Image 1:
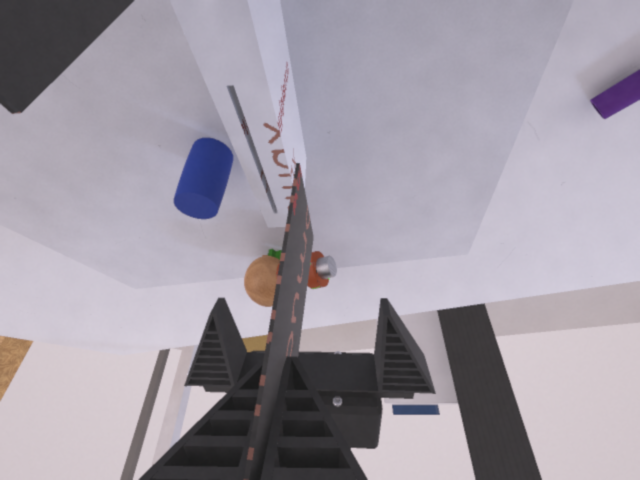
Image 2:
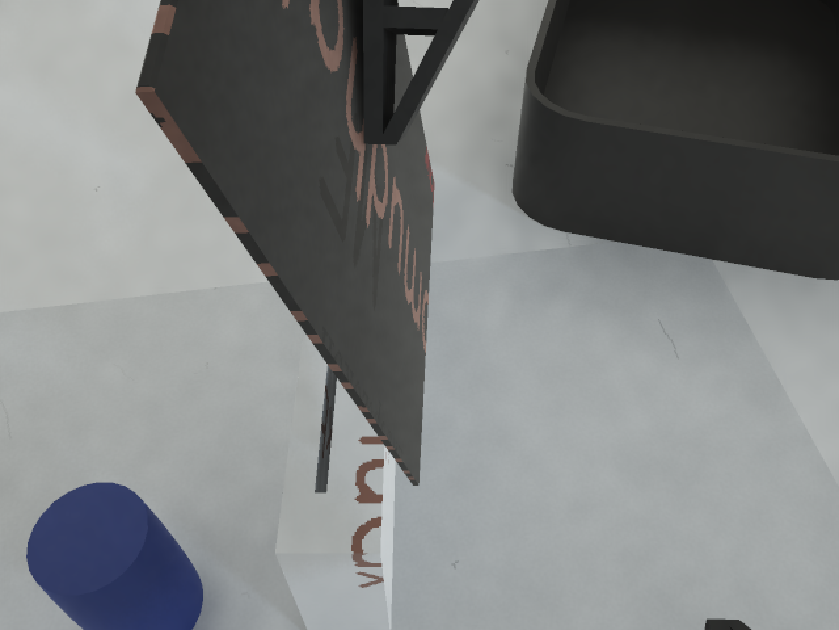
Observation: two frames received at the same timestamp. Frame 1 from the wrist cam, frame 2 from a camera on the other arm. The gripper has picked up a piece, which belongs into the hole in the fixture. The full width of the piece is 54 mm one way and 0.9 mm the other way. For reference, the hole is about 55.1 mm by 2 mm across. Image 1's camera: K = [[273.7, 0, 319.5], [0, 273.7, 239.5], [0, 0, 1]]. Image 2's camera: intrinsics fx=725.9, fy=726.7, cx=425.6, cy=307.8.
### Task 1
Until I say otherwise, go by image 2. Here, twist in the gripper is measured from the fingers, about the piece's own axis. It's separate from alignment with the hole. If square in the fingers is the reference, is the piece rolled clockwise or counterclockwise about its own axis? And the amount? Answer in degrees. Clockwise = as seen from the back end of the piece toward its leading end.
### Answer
Counterclockwise, 1 degree

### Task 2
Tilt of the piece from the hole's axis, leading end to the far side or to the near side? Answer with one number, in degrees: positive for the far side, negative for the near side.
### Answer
13

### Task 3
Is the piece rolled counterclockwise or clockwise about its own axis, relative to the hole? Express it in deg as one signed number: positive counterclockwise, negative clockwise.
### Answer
-4

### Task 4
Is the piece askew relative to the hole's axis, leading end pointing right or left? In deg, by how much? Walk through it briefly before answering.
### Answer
Leading end at [424, 320]
50 mm back along its center line: [363, 125]
If it were straight, that would be at [426, 44]
The difference has a component of 71.9 px left
At about 9.26 px/mm, that's 71.9 / 9.26 = 7.8 mm
Its back end leans asin(7.8 / 50) = 9° that way, so its leading end points right
=> Right, 9 degrees

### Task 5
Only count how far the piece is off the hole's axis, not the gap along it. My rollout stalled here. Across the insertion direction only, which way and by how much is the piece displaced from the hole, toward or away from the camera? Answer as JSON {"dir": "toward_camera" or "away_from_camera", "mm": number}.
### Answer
{"dir": "toward_camera", "mm": 6.9}

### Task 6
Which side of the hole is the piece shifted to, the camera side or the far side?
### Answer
The camera side, 6.9 mm.
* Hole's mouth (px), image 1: [258, 165]
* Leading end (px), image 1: [307, 210]
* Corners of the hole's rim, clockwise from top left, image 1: [226, 87], [234, 86], [278, 212], [273, 213]
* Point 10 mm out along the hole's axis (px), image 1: [254, 186]
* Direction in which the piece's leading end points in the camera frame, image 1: [0.12, -0.95, 0.30]
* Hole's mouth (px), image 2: [333, 355]
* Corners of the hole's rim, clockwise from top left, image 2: [338, 251], [348, 251], [326, 490], [314, 490]
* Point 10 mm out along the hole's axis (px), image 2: [328, 322]
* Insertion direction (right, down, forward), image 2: [0.00, 0.63, 0.77]
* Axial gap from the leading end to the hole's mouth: 17.0 mm
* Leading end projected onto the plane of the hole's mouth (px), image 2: [424, 378]
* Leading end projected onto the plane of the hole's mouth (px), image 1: [309, 173]

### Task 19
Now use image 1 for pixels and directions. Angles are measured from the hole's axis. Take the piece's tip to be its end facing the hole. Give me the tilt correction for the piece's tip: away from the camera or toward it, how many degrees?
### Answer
Away from the camera, 16°
